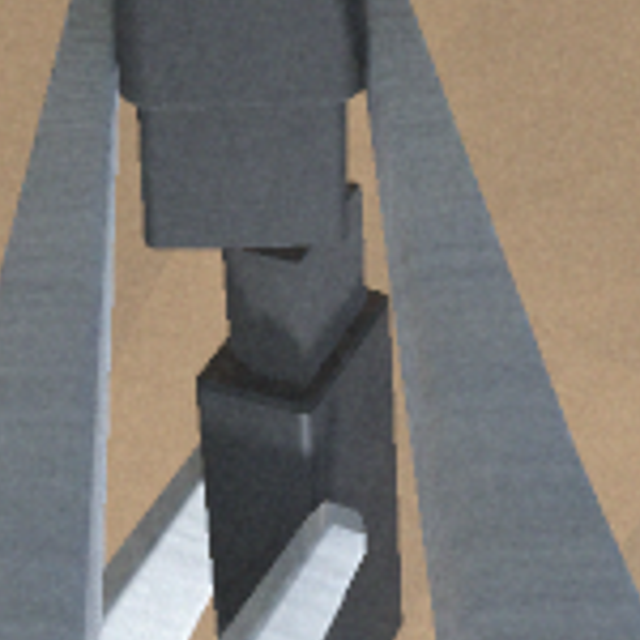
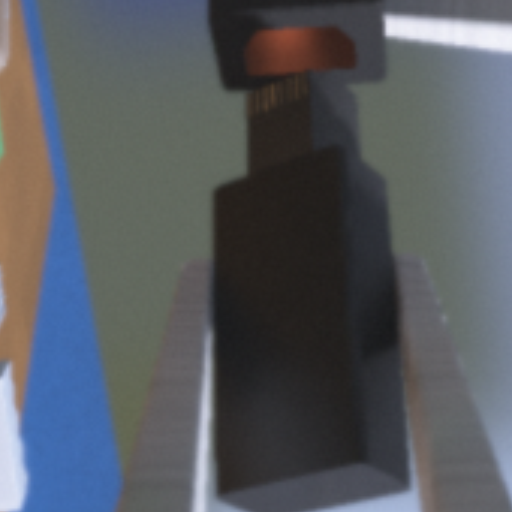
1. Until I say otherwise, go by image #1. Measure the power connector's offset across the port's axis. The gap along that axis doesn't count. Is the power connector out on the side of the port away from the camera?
Yes

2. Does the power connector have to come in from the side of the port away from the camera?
Yes

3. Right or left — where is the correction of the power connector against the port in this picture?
Left

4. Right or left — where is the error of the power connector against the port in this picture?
Right

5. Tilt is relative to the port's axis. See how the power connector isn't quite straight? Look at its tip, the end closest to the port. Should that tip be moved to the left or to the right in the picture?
Right

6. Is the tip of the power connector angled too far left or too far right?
Too far left
